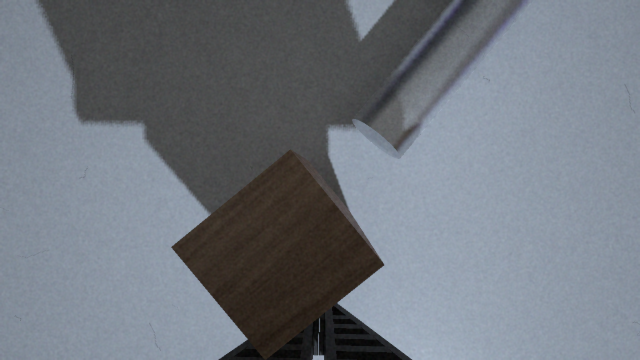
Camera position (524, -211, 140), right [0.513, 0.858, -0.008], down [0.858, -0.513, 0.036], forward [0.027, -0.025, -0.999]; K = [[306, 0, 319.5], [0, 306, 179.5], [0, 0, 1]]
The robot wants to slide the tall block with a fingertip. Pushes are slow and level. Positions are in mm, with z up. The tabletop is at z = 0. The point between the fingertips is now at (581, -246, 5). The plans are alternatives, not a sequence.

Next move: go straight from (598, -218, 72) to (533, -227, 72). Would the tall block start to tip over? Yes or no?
Yes

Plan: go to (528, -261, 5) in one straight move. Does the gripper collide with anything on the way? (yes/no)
yes
